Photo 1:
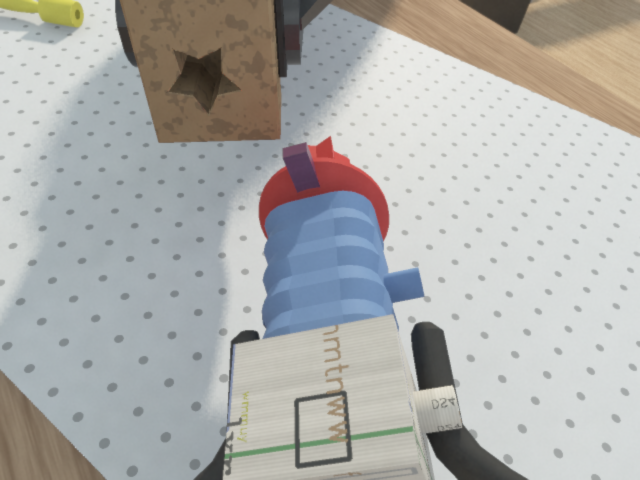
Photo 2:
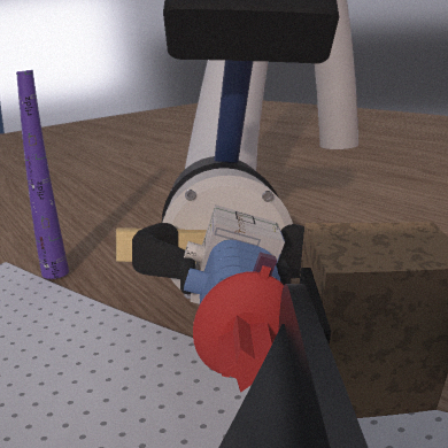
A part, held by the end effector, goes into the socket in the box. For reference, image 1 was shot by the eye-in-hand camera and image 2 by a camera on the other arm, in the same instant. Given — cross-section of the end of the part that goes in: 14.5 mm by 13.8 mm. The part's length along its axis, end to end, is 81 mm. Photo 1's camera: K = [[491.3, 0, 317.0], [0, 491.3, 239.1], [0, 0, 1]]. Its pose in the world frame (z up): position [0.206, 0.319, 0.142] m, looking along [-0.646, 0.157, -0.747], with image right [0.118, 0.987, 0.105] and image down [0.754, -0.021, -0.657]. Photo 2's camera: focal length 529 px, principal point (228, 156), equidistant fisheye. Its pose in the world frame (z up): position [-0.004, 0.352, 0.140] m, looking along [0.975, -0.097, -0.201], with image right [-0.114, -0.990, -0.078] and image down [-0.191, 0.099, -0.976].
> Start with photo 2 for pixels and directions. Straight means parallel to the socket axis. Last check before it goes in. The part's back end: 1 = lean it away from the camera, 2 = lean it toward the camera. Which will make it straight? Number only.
2

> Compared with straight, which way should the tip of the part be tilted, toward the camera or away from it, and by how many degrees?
Away from the camera, 4°

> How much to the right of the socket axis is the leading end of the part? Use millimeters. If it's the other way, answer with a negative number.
-32

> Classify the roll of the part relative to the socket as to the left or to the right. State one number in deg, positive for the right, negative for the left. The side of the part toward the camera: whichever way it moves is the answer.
16

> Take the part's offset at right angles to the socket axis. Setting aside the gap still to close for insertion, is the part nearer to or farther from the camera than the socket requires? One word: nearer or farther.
farther

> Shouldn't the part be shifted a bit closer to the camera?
Yes

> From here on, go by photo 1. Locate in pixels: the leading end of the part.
(320, 157)

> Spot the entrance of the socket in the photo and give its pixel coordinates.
(202, 80)

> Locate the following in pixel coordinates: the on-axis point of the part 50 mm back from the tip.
(332, 324)

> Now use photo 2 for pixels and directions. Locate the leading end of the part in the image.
(249, 371)

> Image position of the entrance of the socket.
(364, 299)

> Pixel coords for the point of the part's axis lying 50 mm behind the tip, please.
(238, 285)

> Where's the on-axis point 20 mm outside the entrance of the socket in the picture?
(345, 261)

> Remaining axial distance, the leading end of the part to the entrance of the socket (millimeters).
1 mm

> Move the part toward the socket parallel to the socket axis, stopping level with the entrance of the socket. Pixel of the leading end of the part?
(249, 372)

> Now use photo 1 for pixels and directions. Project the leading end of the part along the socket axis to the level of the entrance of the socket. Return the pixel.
(320, 156)
